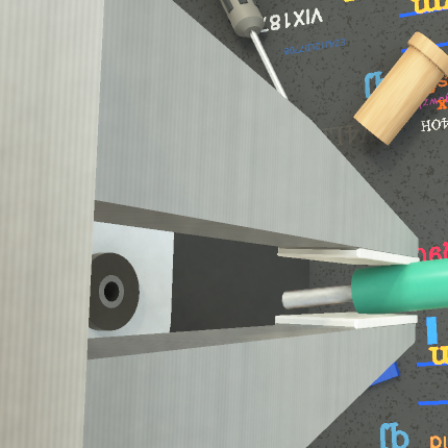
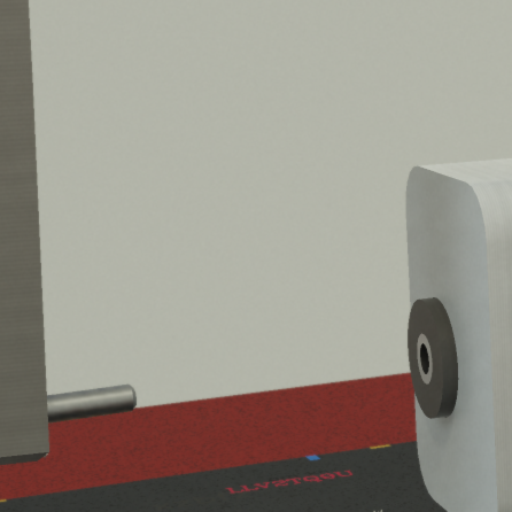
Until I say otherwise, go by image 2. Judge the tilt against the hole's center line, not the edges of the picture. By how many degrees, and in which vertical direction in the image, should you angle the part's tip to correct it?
1.6° down
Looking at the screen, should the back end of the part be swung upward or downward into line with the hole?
upward
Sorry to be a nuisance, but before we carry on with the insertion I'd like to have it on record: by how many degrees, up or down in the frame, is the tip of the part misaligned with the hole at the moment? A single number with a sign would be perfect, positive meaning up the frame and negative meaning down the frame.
+1.6°
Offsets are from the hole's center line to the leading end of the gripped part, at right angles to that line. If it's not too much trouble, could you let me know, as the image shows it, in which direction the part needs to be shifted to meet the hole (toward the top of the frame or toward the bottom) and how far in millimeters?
Toward the top of the frame, 1 mm
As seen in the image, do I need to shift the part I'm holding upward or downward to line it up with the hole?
upward
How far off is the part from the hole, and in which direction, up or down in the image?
1 mm down
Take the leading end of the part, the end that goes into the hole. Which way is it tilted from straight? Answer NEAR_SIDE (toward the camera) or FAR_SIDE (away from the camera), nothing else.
FAR_SIDE
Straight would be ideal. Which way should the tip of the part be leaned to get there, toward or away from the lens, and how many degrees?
Toward the lens, 4.9°
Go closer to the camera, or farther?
Closer.
